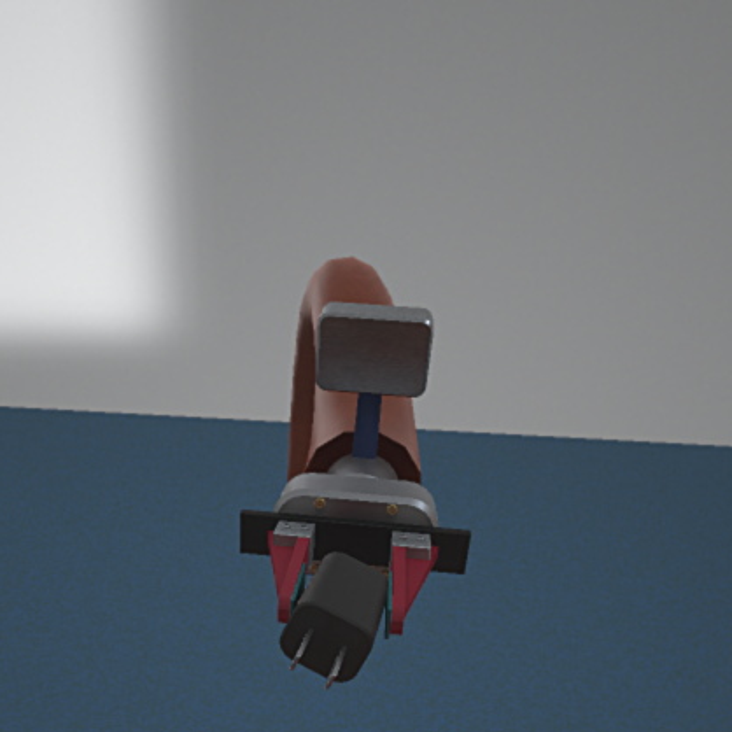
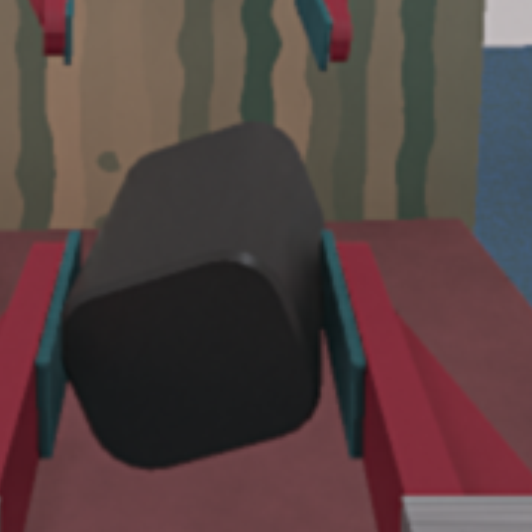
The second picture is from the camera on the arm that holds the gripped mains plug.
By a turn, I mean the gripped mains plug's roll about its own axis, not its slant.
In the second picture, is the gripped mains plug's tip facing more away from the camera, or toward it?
Away
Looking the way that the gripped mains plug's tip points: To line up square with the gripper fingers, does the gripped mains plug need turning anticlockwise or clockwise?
Clockwise
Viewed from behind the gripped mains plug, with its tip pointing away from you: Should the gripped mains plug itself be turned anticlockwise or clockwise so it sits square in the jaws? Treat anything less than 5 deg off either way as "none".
Clockwise
